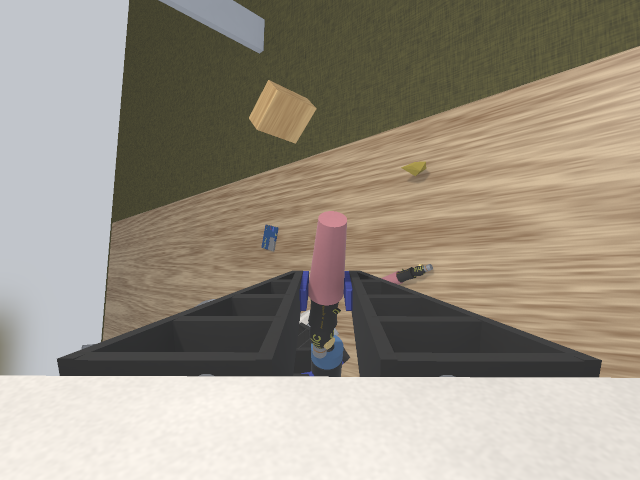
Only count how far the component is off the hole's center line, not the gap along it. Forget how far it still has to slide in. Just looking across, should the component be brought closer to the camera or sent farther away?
farther away
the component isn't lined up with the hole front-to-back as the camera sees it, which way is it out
forward, toward the camera
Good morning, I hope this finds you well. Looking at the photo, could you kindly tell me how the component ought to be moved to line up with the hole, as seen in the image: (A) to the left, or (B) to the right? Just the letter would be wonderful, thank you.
B
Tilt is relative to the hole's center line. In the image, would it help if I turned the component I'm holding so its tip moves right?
Yes
